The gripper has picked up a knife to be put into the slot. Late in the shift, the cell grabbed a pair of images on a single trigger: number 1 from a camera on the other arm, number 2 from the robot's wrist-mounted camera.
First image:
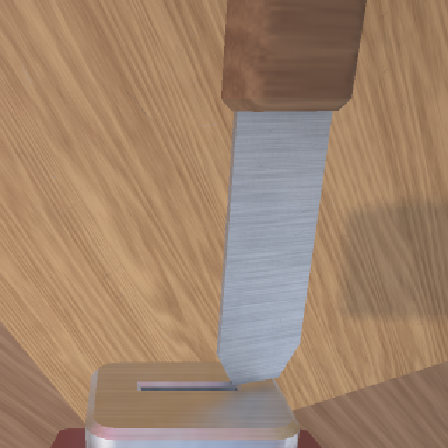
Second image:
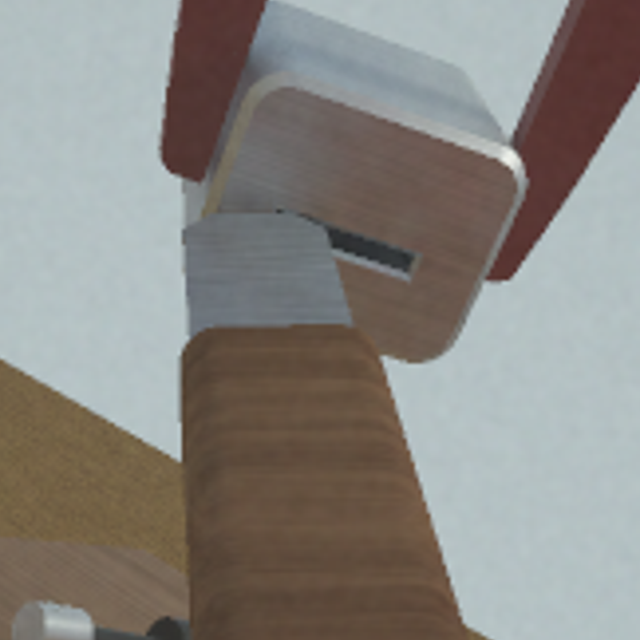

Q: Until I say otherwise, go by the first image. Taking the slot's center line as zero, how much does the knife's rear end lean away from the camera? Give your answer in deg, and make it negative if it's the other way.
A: -1
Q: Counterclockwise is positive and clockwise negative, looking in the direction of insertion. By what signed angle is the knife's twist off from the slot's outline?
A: +20°
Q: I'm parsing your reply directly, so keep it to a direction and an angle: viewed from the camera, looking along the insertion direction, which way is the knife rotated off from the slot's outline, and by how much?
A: counterclockwise 20°
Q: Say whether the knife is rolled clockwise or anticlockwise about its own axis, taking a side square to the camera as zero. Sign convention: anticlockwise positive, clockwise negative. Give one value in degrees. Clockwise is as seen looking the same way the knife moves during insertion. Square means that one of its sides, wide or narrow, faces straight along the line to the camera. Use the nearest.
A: 33
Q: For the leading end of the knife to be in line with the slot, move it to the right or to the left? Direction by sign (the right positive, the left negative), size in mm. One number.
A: -14.9
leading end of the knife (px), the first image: [255, 380]
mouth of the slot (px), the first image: [189, 386]
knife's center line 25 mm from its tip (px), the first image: [266, 274]
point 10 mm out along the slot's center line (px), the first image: [191, 345]
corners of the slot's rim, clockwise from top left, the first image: [141, 383], [236, 383], [238, 388], [141, 388]
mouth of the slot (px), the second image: [344, 243]
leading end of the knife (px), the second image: [250, 214]
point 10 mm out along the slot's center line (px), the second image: [351, 268]
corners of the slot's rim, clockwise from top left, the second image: [278, 211], [415, 257], [408, 275], [271, 229]
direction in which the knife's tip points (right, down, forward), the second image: [-0.04, -0.50, 0.87]
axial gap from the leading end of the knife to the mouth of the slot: 1.4 mm
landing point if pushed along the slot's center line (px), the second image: [250, 211]
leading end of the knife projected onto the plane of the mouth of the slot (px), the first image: [254, 386]
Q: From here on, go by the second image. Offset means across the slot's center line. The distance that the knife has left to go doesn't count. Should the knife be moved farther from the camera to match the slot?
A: Yes
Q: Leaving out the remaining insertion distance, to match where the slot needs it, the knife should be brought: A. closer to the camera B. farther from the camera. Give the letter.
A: B
